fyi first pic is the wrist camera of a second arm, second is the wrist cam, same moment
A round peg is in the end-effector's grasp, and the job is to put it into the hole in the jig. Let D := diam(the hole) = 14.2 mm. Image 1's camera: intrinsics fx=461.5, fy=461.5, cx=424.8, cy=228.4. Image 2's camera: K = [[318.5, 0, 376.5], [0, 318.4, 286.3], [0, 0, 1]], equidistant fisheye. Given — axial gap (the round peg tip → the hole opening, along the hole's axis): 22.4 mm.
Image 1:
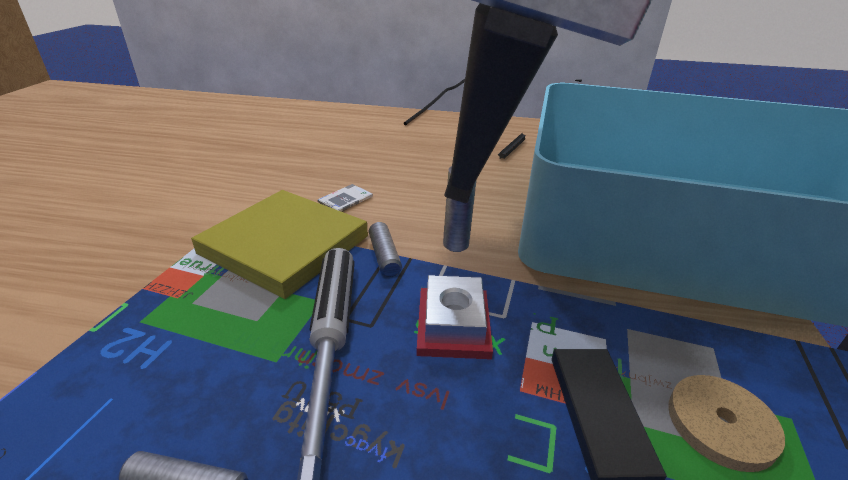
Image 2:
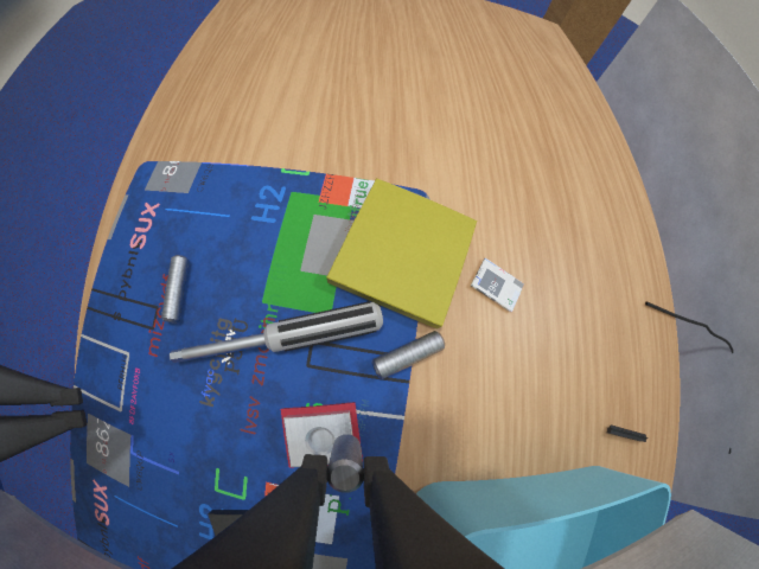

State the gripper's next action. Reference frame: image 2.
Shift the round peg 15.2 mm to the left and 3.0 mm toward the bottom of the picture. Then guide it straight in.
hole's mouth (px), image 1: (455, 298)
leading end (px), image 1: (455, 246)
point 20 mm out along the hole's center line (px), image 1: (458, 268)
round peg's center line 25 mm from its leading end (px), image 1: (459, 205)
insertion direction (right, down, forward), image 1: [-0.02, 0.84, 0.55]
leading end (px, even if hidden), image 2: (346, 446)
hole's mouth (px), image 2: (320, 441)
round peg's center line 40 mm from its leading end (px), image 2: (345, 472)
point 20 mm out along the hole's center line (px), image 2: (316, 450)
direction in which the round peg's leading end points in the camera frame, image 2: [-0.08, 0.23, 0.97]
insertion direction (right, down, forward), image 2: [-0.09, 0.25, 0.96]
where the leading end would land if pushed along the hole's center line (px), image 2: (347, 437)
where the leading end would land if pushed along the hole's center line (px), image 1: (453, 279)
